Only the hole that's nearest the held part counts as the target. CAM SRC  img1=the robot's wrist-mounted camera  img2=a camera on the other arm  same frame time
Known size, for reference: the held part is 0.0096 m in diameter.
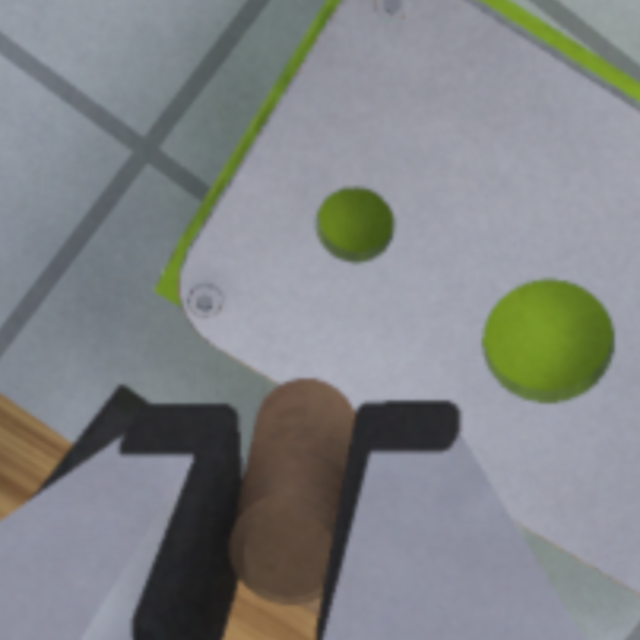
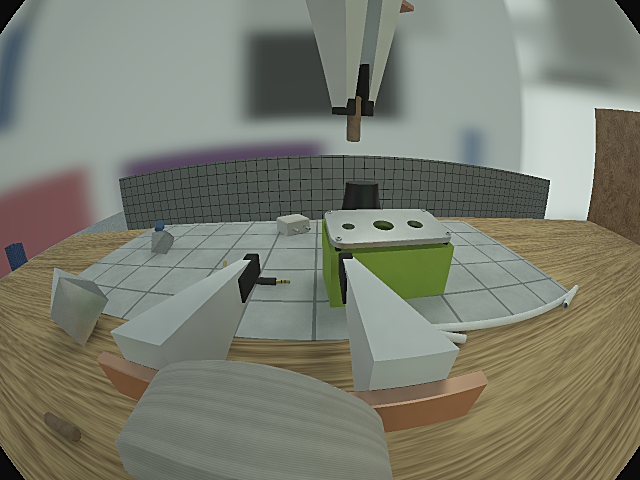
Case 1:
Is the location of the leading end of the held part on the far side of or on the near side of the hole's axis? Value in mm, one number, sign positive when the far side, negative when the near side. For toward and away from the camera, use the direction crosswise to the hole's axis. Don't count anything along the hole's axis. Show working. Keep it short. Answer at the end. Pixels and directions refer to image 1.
Image 1: leading end at [306, 422], hole at [355, 225]
Image 2: leading end at [353, 141], hole at [348, 226]
Let g be the gap along the axis, d the offset away from image 1's camera, and s the offset to the right in image 1
s ≈ 0.0 mm
In image 1 it looks 19.5 mm out along the axis: 0.29 g + 0.96 d = 19.5
In image 2 it looks 60.0 mm out along the axis: 0.89 g - 0.39 d + 0.24 s = 60.0
Solving: g = 67.4 mm, d = 0.0 mm
Answer: 0.0
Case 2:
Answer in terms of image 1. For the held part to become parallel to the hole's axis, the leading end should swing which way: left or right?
Right
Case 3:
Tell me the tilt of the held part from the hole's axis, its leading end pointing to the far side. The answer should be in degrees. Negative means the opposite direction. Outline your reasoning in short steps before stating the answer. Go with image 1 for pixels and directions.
If it were straight, the held part would be seen about 23° from end-on
It's seen about 19° from end-on
Its rear end leans 23 - 19 = 4° to the near side, so its leading end points to the far side
Answer: 4
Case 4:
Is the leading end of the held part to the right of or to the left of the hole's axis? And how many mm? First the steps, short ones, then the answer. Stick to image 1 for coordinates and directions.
Leading end at [306, 422], hole at [355, 225]
Gap along the axis ≈ 67.6 mm
Pushed straight in, it lands at [355, 224]
Its miss has a component of 0.1 px right
Scale that way ≈ 7.67 px/mm
Offset = 0.1 / 7.67 = 0.0 mm
Answer: 0.0 mm
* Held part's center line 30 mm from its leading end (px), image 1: [291, 541]
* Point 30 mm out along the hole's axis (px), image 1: [337, 298]
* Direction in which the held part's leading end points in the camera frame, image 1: [-0.05, -0.25, 0.97]
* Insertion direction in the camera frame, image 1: [0.01, -0.32, 0.95]
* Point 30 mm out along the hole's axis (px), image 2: [350, 191]
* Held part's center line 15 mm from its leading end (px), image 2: [353, 120]
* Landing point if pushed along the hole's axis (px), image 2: [348, 226]
